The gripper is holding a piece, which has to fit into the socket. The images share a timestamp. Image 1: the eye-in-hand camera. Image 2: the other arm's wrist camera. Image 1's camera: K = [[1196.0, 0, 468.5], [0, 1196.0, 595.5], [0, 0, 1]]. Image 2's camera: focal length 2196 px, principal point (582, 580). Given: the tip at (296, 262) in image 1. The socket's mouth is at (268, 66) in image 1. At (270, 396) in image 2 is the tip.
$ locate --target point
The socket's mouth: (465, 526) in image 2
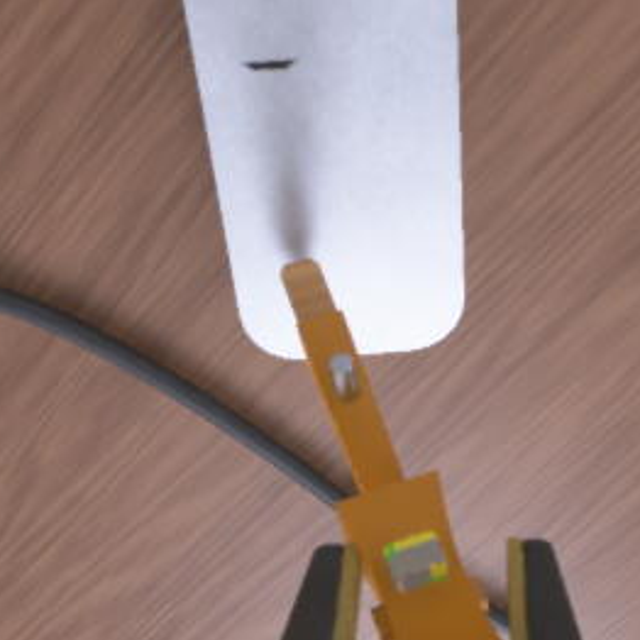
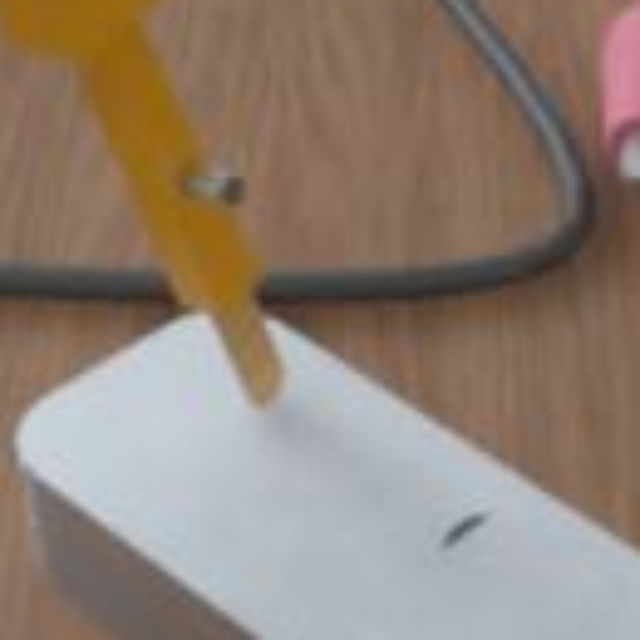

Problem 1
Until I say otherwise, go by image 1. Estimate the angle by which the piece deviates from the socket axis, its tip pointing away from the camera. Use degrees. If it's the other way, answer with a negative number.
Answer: -10
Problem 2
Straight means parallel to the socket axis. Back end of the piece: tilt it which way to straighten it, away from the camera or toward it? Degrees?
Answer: Toward the camera, 10°
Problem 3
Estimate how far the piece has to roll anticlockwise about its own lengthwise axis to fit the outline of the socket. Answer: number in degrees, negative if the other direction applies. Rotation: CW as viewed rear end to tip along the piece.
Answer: -6
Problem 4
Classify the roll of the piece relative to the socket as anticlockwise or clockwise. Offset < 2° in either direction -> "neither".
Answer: Anticlockwise
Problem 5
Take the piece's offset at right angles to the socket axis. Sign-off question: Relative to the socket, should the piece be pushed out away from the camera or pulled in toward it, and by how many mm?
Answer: In toward the camera, 31.4 mm
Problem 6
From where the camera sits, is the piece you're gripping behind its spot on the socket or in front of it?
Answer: Behind
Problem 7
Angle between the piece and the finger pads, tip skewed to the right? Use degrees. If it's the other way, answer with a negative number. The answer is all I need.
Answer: -18
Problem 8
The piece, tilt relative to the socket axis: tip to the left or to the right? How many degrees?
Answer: 13° left
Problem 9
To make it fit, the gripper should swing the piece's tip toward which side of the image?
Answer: Right
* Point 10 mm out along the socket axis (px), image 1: (268, 95)
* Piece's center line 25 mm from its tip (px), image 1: (337, 368)
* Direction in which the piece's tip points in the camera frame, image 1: [-0.33, -0.80, 0.51]
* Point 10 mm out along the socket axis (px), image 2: (466, 461)
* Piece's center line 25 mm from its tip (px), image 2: (195, 233)
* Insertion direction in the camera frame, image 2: [-0.05, 0.70, 0.71]
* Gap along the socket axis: 0.5 mm
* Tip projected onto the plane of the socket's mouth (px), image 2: (271, 399)
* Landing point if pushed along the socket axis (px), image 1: (296, 260)
